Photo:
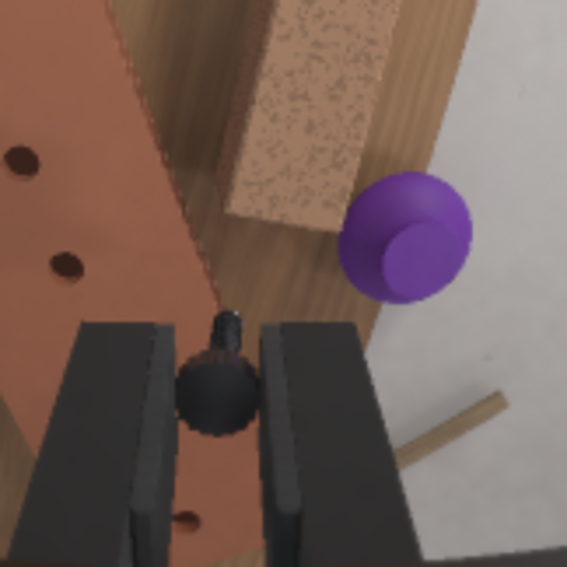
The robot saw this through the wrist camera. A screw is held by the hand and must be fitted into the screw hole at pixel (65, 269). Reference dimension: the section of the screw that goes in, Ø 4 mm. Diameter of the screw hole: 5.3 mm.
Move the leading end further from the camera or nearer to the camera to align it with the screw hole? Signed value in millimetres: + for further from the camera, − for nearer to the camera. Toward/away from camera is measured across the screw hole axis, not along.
0
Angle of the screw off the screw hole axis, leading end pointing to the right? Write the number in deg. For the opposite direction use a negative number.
9
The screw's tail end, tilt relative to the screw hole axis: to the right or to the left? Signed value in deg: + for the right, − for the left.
-9
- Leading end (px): (228, 322)
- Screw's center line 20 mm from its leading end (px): (216, 397)
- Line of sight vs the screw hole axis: 24 deg
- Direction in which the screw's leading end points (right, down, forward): [0.06, -0.15, 0.99]
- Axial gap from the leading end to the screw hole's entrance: 17 mm
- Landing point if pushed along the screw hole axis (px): (217, 270)
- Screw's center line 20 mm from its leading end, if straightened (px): (245, 406)
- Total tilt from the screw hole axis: 9 deg
